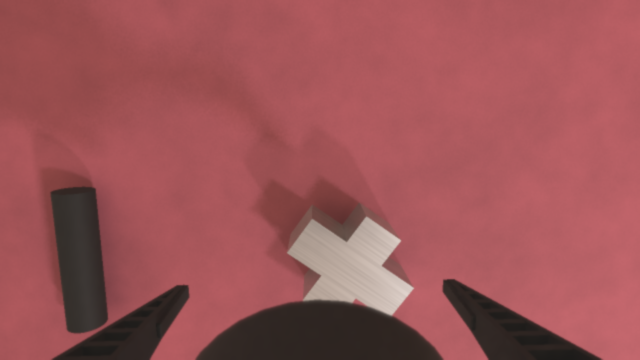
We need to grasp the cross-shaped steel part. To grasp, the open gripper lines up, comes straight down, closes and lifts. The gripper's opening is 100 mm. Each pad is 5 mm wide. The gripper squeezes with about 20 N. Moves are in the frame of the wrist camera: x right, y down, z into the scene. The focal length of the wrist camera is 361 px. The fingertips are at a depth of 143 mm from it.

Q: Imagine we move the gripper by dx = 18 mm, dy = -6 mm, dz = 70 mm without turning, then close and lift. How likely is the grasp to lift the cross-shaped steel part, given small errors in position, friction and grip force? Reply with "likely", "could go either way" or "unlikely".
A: could go either way
